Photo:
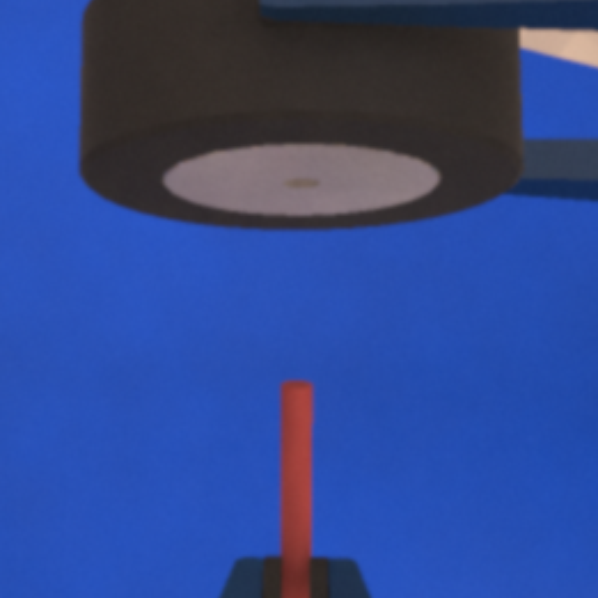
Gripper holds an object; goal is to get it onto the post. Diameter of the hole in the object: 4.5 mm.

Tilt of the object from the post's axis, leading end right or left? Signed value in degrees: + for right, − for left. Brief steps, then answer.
Leading end at (301, 183)
10 mm back along its center line: (301, 105)
If it were straight, that would be at (302, 101)
The difference has a component of 1.0 px left
At about 8.14 px/mm, that's 1.0 / 8.14 = 0.1 mm
Its back end leans asin(0.1 / 10) = 1° that way, so its leading end points right
Final answer: +1
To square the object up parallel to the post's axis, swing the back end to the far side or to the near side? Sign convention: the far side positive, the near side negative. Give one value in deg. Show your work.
If it were straight, the object would be seen about 83° from end-on
It's seen about 105° from end-on
Its back end leans 105 - 83 = 22° to the far side, so its leading end points to the near side
Final answer: -22
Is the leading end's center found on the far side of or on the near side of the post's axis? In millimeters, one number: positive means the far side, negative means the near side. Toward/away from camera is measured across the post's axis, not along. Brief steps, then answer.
Leading end at (301, 183), post at (296, 384)
Gap along the axis ≈ 26.6 mm
Pushed straight on, it lands at (300, 392)
Its miss has a component of 7.7 px to the near side
Scale that way ≈ 2.06 px/mm
Offset = 7.7 / 2.06 = 3.7 mm
Final answer: -3.7
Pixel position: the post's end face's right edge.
(312, 384)
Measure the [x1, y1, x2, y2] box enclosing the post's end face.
[281, 380, 312, 388]
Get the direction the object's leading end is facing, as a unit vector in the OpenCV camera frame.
[0.01, 0.99, -0.16]
